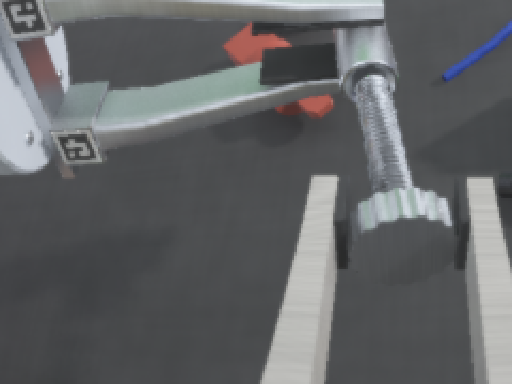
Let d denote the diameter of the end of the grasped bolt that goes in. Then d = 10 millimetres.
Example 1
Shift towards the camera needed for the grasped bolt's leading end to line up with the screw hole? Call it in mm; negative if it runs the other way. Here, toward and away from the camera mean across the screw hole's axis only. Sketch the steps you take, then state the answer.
Tip at (373, 88), screw hole at (369, 85)
Gap along the axis ≈ 7.0 mm
Pushed straight in, it lands at (370, 73)
Its miss has a component of 11.3 px nearer to the camera
Scale that way ≈ 2.81 px/mm
Offset = 11.3 / 2.81 = 4.0 mm
=> -4.0

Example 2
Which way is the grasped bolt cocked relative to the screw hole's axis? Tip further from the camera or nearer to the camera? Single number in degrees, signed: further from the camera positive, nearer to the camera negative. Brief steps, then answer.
Tip at (373, 88)
50 mm back along its center line: (400, 229)
If it were straight, that would be at (400, 229)
The difference has a component of 0.0 px nearer to the camera
At about 2.91 px/mm, that's 0.0 / 2.91 = 0.0 mm
Its back end leans asin(0.0 / 50) = 0° that way
=> 0
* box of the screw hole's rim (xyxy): [351, 70, 388, 99]
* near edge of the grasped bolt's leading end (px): (370, 74)
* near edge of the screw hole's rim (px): (367, 70)
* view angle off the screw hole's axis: 38 degrees
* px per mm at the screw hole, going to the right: 3.5
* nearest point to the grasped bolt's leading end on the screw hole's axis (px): (372, 100)
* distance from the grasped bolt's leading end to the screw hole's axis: 4.1 mm
